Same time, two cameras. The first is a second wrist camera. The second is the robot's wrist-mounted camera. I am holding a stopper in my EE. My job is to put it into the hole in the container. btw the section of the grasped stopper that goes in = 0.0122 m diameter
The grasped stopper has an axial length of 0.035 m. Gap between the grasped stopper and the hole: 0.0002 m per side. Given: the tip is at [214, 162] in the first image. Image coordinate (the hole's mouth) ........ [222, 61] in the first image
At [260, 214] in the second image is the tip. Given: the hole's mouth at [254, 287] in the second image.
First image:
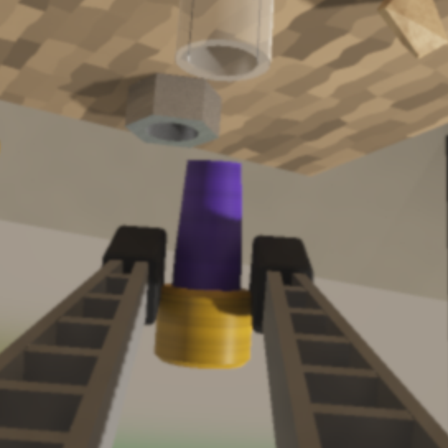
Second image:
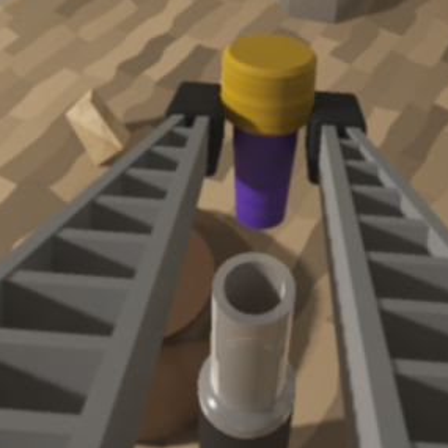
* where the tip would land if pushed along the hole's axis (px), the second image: [256, 267]
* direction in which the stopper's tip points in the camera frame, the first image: [0.06, -1.00, 0.04]
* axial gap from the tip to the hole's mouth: 17.4 mm
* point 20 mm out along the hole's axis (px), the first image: [215, 167]

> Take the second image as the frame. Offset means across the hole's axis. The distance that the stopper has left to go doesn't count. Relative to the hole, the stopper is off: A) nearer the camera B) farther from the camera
B

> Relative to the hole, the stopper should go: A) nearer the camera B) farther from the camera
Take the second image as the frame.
A

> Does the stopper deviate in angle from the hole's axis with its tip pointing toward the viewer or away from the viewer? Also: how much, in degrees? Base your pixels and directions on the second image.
toward, 15°

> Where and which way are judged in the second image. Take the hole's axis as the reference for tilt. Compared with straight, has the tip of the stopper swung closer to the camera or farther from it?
closer
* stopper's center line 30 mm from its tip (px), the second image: [268, 77]
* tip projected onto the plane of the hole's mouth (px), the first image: [220, 72]
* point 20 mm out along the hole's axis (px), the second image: [258, 225]
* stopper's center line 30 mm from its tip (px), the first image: [203, 330]
